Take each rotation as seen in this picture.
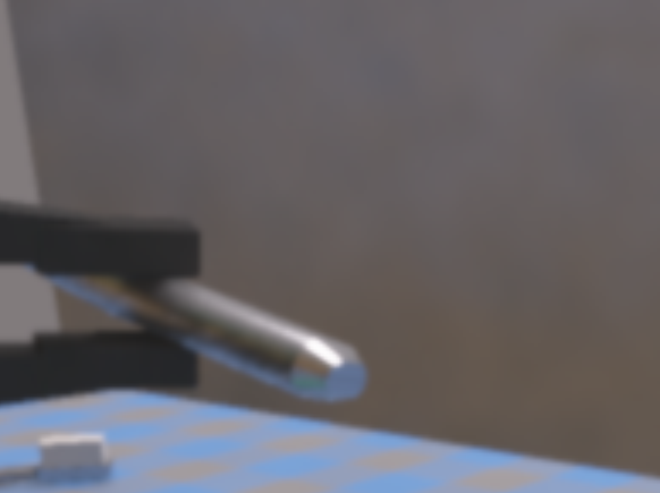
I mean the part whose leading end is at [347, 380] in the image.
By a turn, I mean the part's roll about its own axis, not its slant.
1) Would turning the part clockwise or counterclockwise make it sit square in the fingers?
counterclockwise
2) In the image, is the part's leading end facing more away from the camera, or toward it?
toward
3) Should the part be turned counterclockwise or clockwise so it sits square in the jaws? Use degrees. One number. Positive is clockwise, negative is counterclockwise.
-15
